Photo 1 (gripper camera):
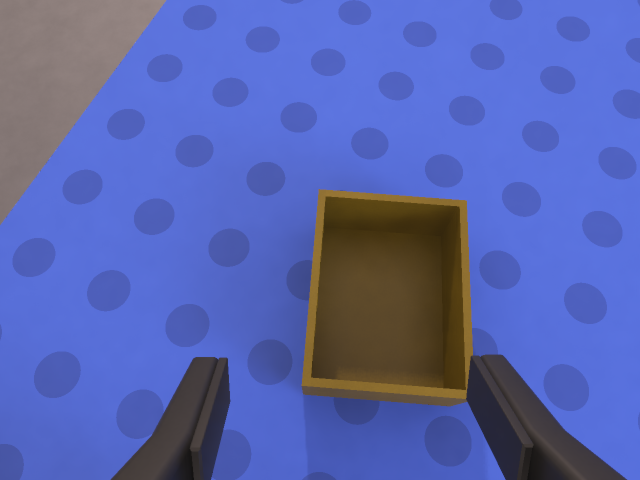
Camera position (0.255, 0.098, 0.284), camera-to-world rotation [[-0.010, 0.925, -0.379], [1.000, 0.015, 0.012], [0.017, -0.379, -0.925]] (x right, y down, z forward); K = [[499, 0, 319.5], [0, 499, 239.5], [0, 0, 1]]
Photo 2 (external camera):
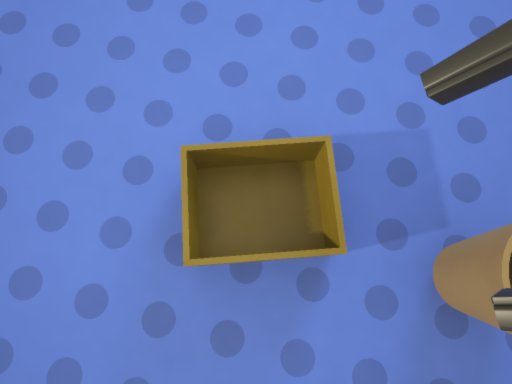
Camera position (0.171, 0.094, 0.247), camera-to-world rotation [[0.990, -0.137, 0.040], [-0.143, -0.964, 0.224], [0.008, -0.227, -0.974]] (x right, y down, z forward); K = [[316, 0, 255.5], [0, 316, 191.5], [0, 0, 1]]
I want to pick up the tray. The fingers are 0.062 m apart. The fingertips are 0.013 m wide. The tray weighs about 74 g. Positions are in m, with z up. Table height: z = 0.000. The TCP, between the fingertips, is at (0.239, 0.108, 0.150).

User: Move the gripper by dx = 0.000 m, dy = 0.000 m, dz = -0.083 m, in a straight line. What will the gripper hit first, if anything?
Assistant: Nothing

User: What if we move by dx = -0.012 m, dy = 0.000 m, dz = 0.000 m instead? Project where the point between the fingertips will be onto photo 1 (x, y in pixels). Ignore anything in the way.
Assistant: (347, 333)

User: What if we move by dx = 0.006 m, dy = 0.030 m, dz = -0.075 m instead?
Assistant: (412, 417)

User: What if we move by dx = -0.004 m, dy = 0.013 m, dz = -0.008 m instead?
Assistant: (393, 367)

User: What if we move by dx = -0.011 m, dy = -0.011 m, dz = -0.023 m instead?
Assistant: (307, 349)
